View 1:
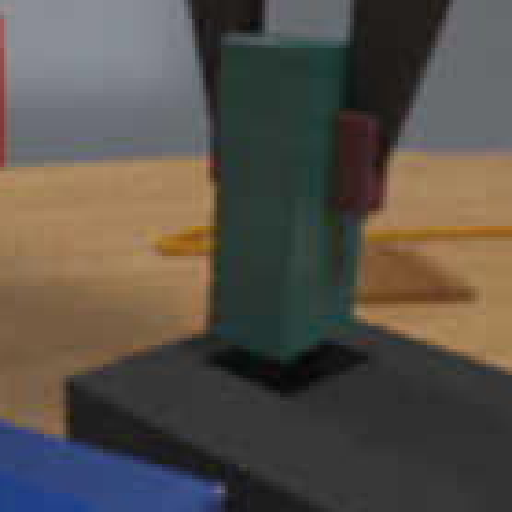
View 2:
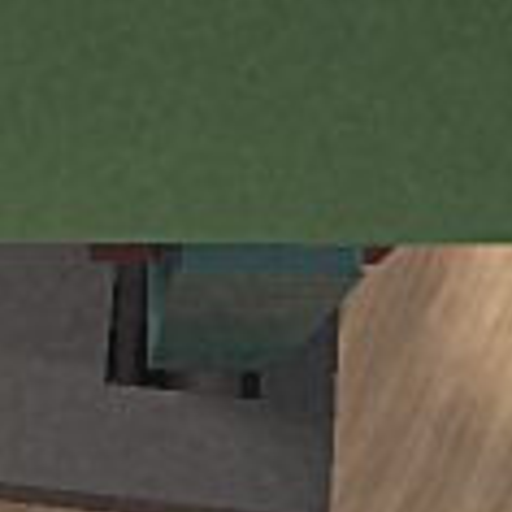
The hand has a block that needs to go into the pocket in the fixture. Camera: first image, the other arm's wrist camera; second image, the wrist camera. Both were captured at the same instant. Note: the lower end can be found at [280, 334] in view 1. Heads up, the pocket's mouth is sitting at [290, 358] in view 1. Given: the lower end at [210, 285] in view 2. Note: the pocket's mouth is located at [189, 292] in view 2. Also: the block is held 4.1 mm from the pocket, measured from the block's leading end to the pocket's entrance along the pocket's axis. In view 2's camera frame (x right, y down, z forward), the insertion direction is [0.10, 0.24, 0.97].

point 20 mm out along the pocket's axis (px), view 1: [298, 253]
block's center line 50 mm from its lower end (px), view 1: [302, 57]
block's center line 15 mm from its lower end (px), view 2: [222, 256]
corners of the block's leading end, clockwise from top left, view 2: [153, 207], [265, 207], [270, 366], [154, 364]
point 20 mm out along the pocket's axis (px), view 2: [204, 255]
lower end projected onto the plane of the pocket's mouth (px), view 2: [207, 292]
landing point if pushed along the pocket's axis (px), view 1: [279, 355]

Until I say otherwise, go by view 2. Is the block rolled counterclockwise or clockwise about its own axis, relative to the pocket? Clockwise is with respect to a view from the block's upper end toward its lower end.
counterclockwise

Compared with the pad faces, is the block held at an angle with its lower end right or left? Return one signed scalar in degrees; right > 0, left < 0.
0

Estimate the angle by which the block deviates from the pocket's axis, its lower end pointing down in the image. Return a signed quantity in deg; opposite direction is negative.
0

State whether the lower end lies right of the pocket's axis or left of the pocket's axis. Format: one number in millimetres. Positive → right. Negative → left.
2.5
